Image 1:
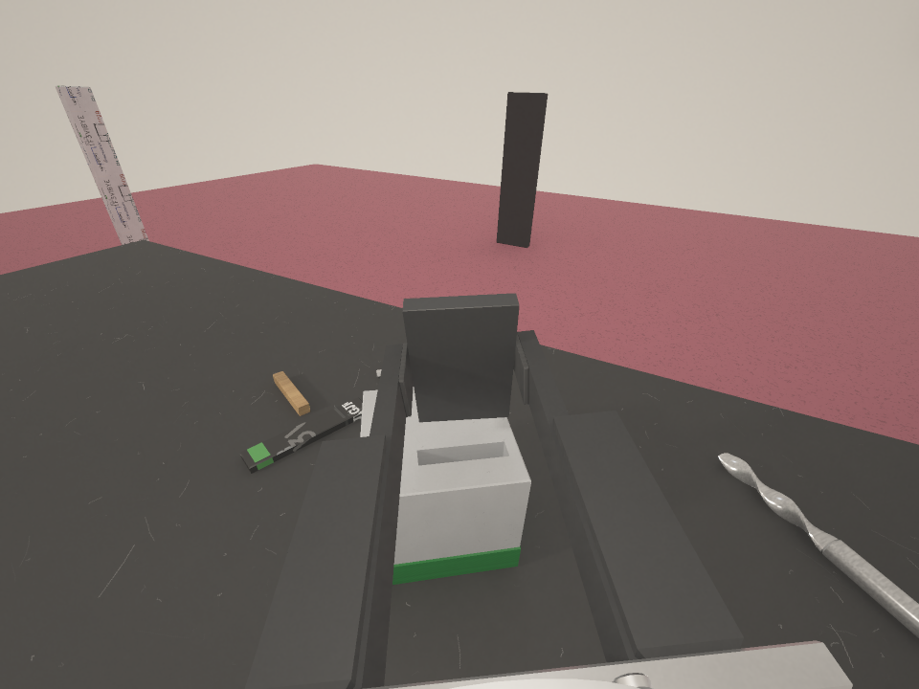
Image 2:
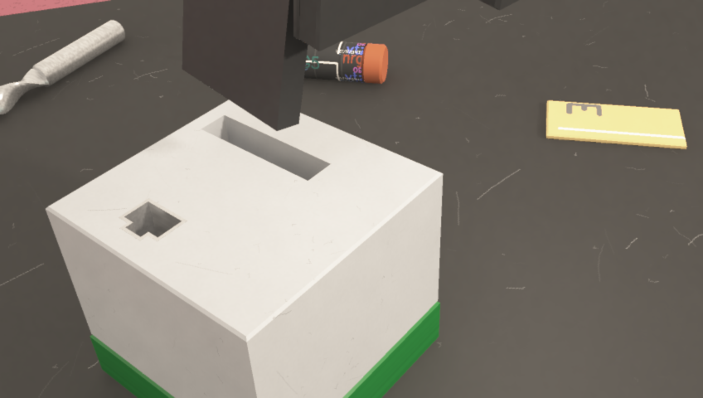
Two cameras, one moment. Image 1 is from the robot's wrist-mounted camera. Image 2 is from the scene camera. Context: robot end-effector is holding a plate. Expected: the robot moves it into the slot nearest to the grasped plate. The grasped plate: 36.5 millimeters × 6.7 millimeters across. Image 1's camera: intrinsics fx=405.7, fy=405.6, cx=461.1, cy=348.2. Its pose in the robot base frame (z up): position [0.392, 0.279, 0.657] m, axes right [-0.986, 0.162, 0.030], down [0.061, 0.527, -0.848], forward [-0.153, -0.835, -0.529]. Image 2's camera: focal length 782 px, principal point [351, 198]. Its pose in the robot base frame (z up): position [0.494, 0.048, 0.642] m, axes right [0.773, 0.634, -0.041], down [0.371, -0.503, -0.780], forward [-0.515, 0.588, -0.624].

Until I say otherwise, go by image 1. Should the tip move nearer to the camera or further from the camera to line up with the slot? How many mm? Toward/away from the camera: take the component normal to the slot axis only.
Nearer, 5 mm
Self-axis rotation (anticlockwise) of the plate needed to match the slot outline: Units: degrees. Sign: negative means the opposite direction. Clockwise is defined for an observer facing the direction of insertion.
6
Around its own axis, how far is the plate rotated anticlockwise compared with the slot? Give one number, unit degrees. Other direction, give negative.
-6
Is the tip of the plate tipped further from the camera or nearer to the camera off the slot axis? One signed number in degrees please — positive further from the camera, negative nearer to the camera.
11
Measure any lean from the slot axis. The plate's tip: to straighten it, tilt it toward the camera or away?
Toward, by 11°.
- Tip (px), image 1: [463, 413]
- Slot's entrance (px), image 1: [463, 453]
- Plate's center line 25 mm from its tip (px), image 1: [462, 371]
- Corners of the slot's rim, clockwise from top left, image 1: [416, 450], [504, 441], [509, 456], [418, 465]
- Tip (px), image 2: [238, 96]
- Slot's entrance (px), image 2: [263, 145]
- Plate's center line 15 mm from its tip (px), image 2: [241, 37]
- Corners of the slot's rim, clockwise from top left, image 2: [200, 129], [224, 114], [331, 163], [307, 180]
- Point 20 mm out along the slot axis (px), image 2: [254, 77]
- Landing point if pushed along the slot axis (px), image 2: [247, 154]
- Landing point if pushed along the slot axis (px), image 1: [462, 443]
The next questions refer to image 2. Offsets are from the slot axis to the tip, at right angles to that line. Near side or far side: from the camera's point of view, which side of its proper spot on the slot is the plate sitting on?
Near side
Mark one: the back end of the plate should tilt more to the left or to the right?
left
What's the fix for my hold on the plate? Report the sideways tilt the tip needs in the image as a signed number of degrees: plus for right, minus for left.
11°
